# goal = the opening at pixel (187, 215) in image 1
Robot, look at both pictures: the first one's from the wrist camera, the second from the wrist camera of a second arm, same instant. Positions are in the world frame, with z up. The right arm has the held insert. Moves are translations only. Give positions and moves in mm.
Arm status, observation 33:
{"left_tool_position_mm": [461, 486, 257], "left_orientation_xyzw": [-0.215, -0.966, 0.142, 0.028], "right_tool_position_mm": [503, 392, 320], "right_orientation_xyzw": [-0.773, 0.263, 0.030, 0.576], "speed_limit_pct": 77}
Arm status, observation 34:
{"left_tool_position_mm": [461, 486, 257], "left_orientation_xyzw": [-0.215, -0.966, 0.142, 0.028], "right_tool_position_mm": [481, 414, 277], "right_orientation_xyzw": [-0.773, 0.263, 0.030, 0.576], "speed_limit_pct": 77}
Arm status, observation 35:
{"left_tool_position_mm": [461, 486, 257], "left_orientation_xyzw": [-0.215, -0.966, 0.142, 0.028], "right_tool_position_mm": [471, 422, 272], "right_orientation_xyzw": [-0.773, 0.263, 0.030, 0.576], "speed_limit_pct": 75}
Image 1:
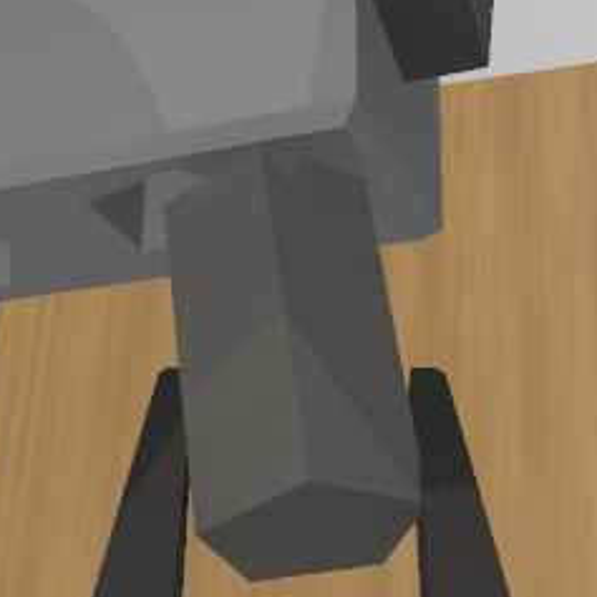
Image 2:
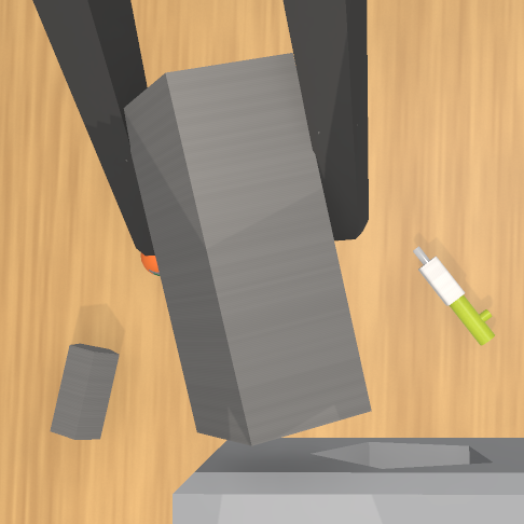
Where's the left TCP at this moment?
[461, 486, 257]
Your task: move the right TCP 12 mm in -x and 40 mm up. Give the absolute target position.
[459, 422, 312]
